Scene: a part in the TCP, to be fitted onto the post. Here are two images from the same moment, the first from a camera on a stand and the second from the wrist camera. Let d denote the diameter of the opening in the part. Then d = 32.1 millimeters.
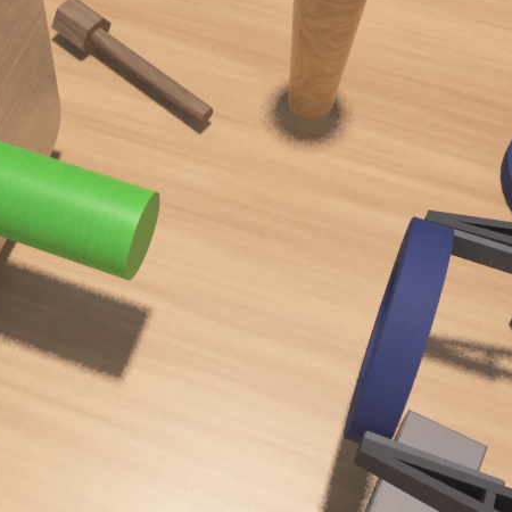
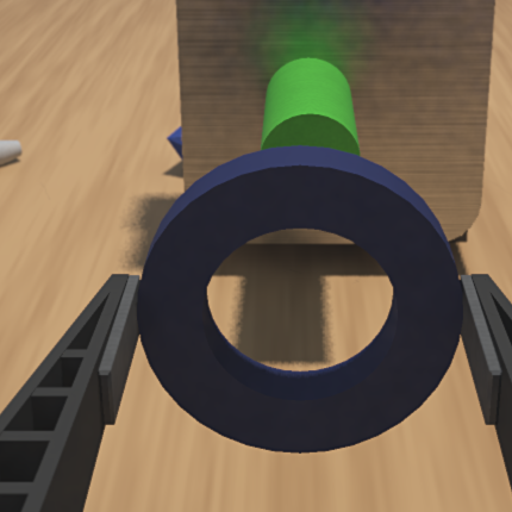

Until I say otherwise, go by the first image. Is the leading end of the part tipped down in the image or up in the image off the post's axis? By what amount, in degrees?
0°
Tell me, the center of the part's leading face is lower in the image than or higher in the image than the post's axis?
Lower
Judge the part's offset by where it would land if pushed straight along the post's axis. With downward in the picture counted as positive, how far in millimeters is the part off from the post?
+2.5 mm
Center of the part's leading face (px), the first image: (377, 326)
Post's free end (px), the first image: (143, 236)
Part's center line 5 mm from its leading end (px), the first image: (399, 333)
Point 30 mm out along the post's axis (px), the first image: (260, 275)
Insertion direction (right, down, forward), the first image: [-0.93, -0.30, 0.21]
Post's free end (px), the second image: (310, 161)
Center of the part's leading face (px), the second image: (300, 290)
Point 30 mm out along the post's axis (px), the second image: (311, 215)
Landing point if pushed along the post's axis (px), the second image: (300, 166)
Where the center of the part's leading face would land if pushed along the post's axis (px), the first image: (140, 246)
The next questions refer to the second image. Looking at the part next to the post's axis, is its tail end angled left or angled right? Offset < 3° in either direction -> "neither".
neither
